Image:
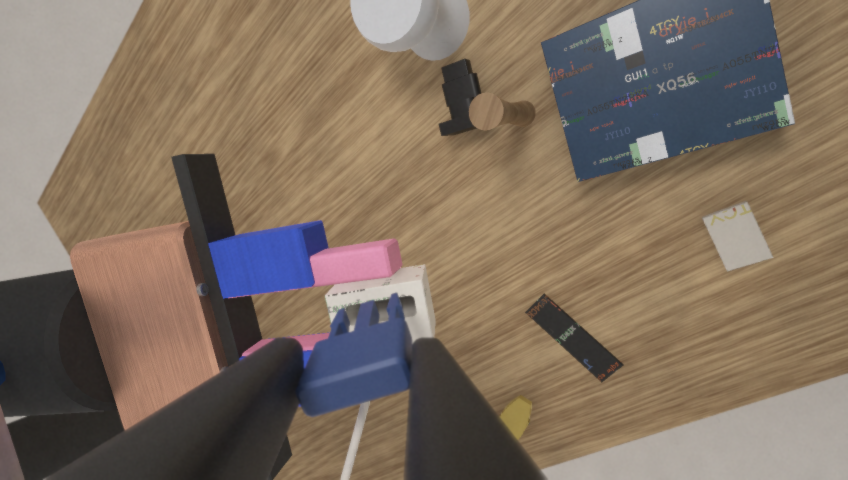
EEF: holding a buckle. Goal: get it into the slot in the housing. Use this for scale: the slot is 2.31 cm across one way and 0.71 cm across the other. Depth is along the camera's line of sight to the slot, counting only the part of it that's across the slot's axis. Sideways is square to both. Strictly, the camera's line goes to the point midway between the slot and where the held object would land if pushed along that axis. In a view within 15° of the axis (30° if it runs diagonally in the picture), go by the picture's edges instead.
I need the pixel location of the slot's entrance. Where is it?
(381,310)
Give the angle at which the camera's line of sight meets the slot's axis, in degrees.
20°
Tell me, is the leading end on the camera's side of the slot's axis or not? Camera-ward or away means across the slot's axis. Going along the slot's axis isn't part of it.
Yes
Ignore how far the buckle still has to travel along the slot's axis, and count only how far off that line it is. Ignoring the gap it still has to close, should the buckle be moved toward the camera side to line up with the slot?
No
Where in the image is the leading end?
(370,308)
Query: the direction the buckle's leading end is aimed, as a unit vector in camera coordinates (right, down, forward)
[-0.03, -0.27, 0.96]
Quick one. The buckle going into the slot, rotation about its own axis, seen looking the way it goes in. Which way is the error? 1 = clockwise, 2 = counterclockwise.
2
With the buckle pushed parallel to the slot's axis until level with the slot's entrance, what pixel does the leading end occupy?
(373,301)
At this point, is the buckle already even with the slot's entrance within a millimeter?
No
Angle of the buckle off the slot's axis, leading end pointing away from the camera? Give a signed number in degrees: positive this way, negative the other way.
-3
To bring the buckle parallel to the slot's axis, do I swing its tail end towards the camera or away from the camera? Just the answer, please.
Towards
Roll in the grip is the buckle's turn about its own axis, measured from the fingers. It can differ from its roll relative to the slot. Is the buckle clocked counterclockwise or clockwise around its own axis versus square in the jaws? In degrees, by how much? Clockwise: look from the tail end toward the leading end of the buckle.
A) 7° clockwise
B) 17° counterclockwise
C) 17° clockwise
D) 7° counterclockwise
B
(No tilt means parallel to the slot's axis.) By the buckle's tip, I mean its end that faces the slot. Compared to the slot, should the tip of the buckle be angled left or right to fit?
Right.
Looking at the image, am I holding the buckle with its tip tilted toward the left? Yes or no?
Yes
